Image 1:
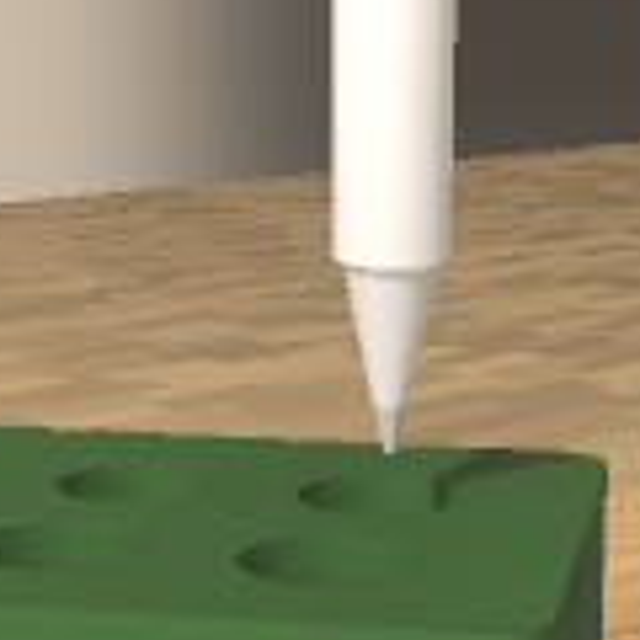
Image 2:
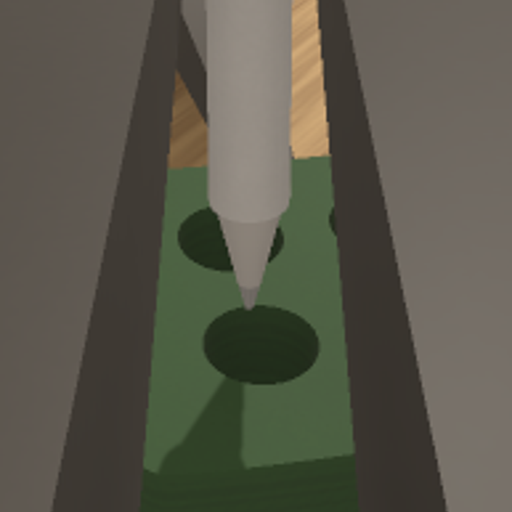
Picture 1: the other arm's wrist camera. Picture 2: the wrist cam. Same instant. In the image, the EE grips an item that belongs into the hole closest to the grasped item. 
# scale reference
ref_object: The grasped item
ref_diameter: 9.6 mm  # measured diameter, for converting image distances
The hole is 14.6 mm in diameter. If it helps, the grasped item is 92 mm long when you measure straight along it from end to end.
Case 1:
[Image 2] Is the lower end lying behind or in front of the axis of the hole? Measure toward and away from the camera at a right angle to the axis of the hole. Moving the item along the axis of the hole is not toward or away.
Behind
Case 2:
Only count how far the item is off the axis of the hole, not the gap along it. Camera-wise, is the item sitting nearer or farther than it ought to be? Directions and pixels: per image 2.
farther
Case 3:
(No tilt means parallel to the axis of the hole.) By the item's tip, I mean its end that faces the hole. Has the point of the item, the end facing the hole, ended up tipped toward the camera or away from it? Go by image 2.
Toward the camera
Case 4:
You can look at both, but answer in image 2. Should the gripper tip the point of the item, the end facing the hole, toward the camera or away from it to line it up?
Away from it
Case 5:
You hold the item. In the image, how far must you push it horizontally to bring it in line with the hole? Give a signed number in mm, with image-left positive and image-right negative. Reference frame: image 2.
-1.7 mm
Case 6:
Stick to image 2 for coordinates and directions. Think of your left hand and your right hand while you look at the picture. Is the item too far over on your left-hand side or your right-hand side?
It's too far over on the left-hand side.
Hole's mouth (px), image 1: (380, 494)
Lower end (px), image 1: (389, 451)
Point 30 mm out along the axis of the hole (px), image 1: (383, 139)
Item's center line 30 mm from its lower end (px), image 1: (393, 90)
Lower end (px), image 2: (249, 307)
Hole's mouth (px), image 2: (261, 344)
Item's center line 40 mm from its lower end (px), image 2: (249, 30)
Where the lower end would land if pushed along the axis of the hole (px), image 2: (247, 331)
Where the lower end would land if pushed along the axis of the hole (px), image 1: (389, 502)
